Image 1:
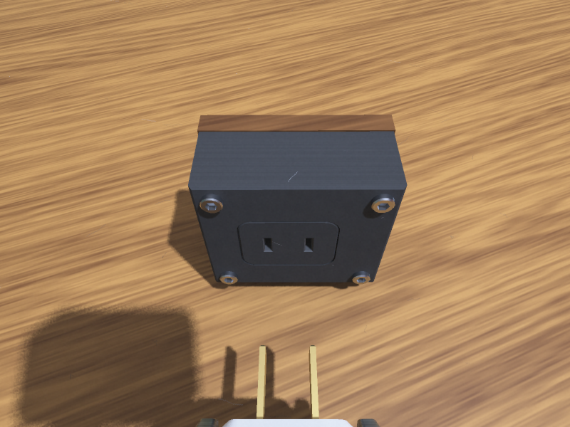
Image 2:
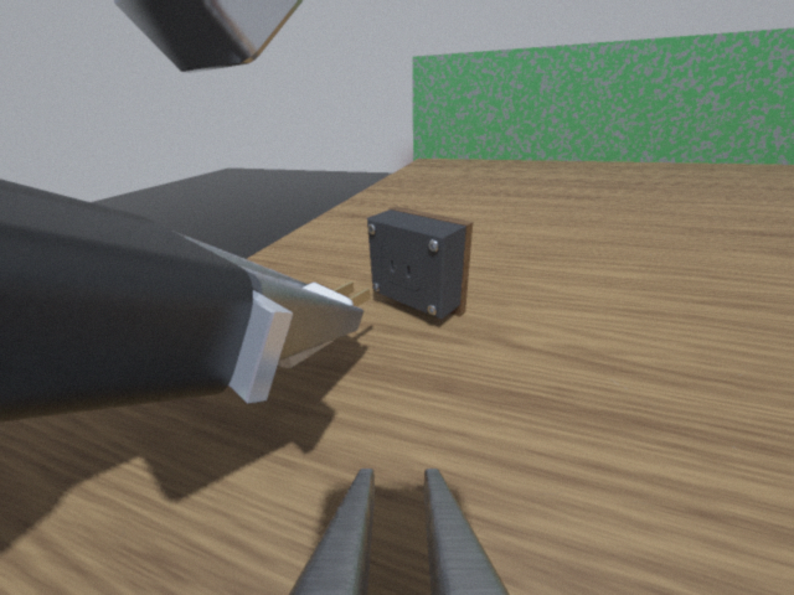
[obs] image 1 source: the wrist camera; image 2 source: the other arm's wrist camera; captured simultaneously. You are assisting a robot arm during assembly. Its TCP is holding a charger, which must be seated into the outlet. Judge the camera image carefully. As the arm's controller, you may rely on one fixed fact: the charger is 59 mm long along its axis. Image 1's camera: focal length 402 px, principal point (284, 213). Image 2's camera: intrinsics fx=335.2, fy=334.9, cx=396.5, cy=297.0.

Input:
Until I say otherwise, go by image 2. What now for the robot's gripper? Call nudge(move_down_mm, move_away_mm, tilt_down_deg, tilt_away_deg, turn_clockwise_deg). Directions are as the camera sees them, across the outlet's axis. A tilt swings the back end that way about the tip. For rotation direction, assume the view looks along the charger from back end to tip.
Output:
nudge(0.1, -0.2, 0, 0, 0)
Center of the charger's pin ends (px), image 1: (287, 349)
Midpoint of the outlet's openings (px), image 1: (288, 245)
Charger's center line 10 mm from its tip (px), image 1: (287, 389)
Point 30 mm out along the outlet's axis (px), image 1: (288, 340)
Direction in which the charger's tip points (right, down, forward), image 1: [0.00, -0.78, 0.62]
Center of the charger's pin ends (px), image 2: (361, 289)
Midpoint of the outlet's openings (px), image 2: (399, 268)
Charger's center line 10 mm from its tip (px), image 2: (347, 297)
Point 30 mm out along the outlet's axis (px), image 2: (364, 288)
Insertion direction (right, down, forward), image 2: [0.65, -0.41, 0.64]
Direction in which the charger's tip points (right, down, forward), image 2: [0.65, -0.40, 0.64]
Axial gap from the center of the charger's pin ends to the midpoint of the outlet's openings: 32.3 mm
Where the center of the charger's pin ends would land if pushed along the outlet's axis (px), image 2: (399, 268)
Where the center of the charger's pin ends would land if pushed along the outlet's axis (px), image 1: (287, 245)
